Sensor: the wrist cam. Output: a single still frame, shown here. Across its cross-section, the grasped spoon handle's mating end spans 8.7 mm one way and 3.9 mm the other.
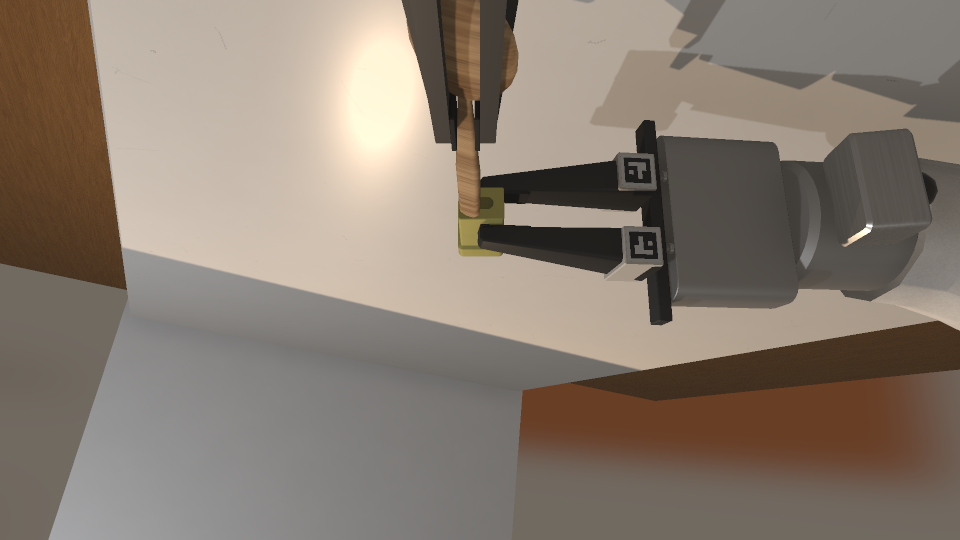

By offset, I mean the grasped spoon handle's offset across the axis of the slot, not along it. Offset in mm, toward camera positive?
5.7 mm
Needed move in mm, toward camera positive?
-5.7 mm
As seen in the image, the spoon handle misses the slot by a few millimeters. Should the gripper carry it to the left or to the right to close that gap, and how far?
To the right, 4.8 mm
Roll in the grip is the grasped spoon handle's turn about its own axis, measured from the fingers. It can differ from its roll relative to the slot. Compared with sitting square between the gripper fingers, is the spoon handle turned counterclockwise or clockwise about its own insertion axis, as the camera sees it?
Clockwise
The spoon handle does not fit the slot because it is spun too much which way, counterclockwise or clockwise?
clockwise
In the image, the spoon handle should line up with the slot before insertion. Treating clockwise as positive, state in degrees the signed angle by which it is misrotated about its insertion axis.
+19°
